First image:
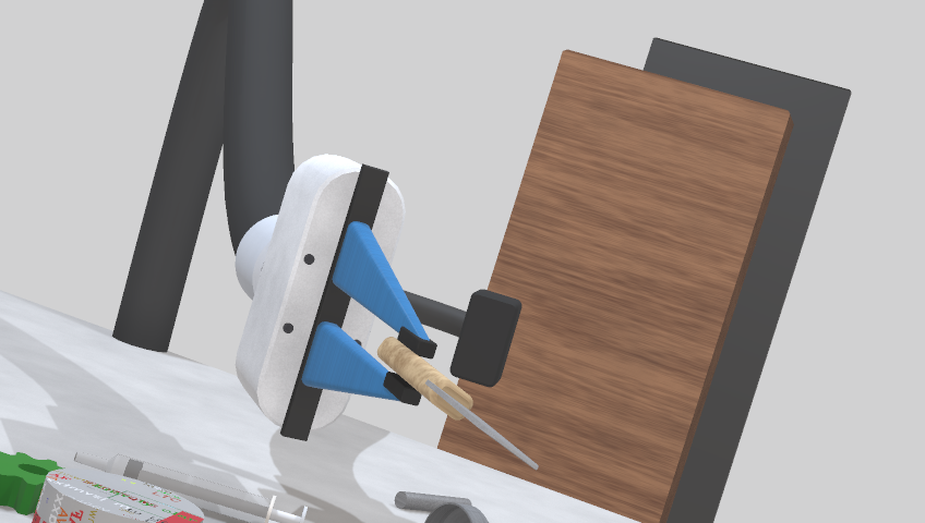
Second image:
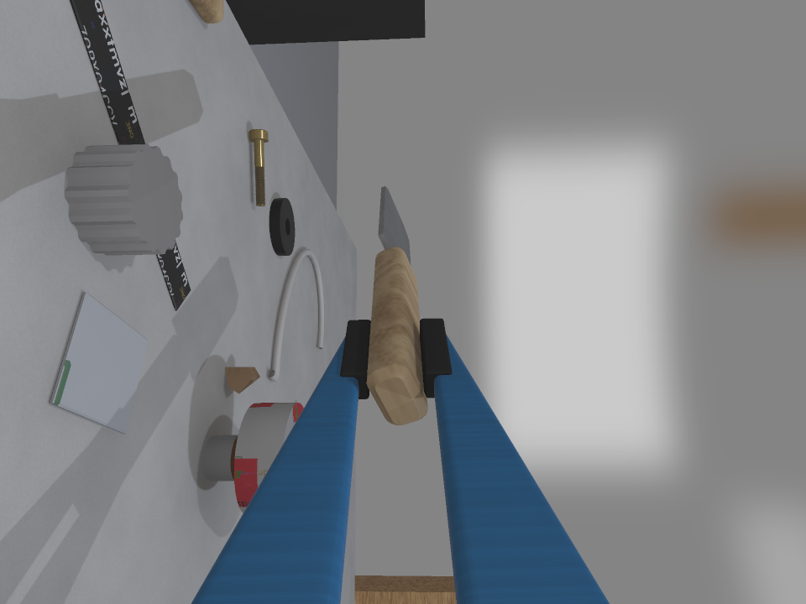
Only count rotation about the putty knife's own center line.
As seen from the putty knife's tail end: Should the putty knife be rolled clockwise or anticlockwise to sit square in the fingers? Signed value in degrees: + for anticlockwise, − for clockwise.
-21.4
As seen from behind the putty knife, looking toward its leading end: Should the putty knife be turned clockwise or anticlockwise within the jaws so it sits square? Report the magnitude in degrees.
21.4 degrees clockwise
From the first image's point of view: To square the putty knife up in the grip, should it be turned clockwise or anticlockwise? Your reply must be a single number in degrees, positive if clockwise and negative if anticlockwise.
-21.4
